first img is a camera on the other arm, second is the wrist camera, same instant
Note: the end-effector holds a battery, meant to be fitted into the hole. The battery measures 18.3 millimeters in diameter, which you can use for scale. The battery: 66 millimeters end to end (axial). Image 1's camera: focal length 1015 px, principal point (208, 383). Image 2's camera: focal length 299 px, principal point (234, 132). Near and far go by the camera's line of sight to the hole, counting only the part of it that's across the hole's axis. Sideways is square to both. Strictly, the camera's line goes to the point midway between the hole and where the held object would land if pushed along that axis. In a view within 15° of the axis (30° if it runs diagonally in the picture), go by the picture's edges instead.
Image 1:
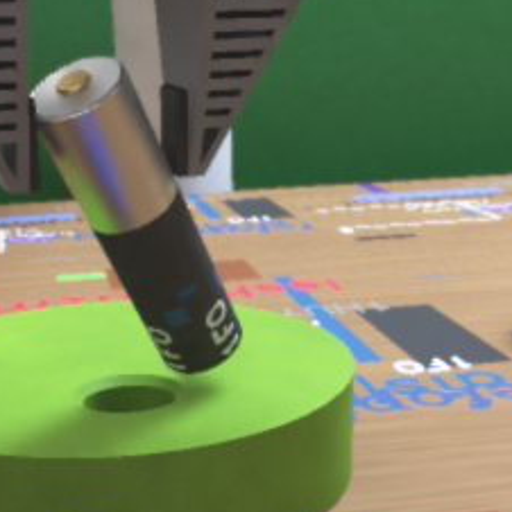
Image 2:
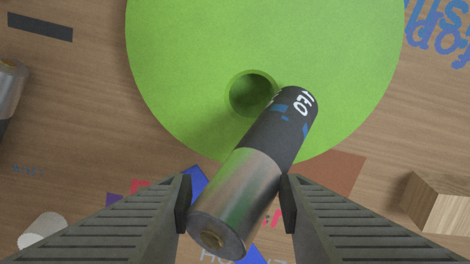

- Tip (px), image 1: (202, 342)
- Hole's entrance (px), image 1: (128, 392)
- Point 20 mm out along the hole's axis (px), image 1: (122, 300)
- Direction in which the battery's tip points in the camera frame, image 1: [0.33, 0.65, 0.69]
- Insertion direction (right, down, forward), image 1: [0.03, 0.94, 0.34]
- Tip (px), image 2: (295, 105)
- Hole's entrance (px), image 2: (251, 97)
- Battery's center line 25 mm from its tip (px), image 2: (272, 142)
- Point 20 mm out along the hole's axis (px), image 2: (254, 112)
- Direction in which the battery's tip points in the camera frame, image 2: [0.46, -0.57, 0.69]
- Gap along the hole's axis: 0.86 cm
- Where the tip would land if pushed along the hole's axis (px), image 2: (291, 99)
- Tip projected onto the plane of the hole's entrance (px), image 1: (203, 380)

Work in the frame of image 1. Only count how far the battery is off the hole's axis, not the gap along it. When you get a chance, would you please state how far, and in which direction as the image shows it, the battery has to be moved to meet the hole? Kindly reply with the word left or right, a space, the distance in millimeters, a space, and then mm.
left 16.1 mm

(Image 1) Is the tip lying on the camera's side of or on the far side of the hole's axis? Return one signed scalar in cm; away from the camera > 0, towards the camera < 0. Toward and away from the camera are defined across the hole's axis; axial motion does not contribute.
+0.52

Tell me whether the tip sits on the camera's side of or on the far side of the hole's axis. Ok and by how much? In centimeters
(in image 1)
0.52 cm to the far side

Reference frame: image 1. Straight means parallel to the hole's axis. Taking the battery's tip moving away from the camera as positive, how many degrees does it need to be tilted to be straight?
-26°

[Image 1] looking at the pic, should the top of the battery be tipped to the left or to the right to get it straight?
right

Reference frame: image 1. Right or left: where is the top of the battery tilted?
left

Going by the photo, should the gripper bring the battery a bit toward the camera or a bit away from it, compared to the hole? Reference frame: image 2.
A bit toward the camera, 7.9 mm.

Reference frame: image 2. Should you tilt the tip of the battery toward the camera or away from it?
away

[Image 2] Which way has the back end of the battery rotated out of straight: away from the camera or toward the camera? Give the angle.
Away from the camera, 4°
